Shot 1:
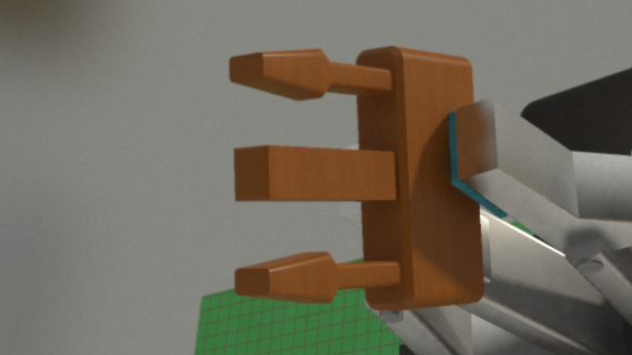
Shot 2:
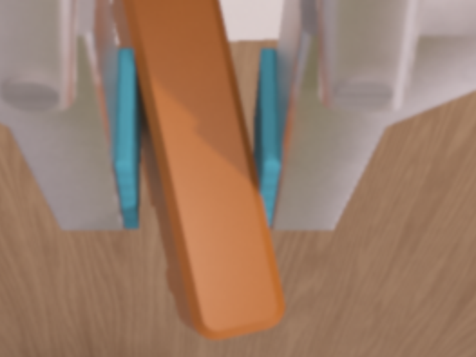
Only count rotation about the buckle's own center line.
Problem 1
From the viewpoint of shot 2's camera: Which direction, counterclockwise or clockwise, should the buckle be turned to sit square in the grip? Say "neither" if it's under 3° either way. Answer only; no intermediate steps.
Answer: clockwise
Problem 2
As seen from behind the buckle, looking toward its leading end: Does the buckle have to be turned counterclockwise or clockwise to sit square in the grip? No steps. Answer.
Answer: clockwise
